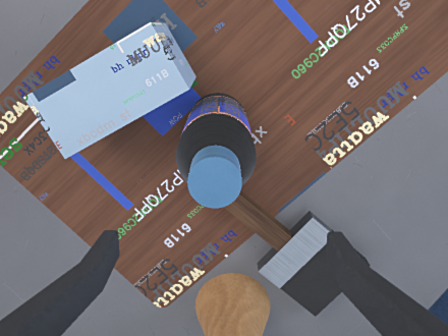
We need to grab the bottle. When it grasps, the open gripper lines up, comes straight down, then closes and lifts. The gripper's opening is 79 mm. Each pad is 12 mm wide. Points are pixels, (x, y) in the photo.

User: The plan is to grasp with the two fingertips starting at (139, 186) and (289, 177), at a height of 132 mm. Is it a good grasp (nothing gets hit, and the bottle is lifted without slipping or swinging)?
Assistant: Yes
